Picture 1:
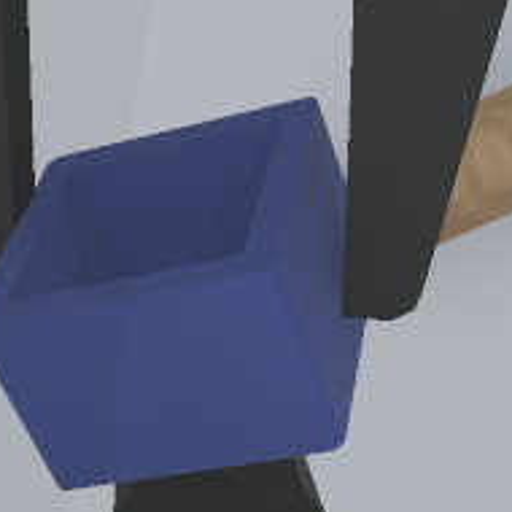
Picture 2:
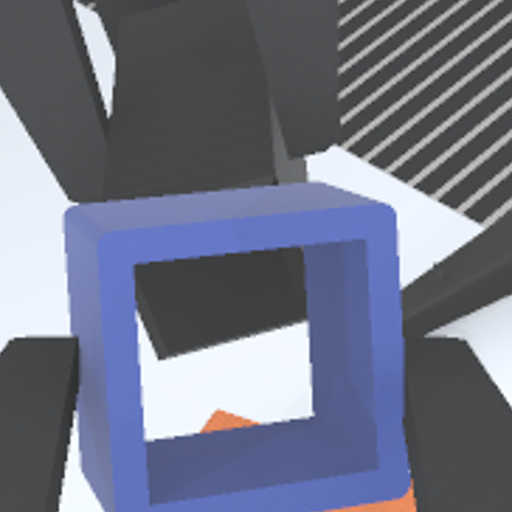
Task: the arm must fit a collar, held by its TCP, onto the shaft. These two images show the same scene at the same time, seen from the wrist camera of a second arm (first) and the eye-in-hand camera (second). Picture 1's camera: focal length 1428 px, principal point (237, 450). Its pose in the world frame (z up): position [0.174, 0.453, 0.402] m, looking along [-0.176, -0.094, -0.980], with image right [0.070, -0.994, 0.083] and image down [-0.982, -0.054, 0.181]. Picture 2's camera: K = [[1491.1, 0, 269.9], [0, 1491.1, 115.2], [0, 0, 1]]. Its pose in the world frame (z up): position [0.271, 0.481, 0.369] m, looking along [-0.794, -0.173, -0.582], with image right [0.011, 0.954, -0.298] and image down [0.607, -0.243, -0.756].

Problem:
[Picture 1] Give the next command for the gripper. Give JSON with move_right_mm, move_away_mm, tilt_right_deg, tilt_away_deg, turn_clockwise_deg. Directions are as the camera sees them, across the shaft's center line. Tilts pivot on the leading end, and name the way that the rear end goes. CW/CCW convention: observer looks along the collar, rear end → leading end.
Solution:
{"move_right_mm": -0.8, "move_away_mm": 1.2, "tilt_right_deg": 20, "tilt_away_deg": 21, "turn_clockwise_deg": -18}

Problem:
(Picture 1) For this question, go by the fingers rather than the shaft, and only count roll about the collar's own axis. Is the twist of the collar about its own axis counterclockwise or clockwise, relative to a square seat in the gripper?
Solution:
Counterclockwise

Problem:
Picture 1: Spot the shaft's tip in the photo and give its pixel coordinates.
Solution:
(214, 463)

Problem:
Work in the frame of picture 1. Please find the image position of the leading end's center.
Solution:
(222, 374)

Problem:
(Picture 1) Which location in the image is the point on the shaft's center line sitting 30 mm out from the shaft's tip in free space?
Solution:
(214, 172)

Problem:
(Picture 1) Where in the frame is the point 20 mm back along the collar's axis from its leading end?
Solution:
(149, 210)

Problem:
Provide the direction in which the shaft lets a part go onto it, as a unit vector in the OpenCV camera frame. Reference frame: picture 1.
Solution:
[0.00, 0.95, 0.30]

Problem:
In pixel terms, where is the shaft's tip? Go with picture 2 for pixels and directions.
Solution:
(215, 281)

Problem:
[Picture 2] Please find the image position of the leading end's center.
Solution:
(206, 327)

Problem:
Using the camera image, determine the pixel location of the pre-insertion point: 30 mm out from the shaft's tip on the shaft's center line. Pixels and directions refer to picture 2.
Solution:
(219, 461)

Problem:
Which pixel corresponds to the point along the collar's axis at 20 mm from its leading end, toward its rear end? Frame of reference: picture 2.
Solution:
(258, 369)

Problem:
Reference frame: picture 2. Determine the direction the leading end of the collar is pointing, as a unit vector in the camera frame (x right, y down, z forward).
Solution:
[-0.29, -0.06, 0.96]

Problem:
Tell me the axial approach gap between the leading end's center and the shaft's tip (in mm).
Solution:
9.9 mm

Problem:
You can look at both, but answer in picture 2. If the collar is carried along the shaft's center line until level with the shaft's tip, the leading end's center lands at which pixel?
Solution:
(206, 274)

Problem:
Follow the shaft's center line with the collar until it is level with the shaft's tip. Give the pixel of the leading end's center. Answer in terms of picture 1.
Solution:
(222, 467)

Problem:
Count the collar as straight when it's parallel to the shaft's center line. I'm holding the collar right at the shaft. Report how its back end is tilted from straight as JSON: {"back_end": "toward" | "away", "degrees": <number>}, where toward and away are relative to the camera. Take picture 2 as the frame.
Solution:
{"back_end": "toward", "degrees": 25}
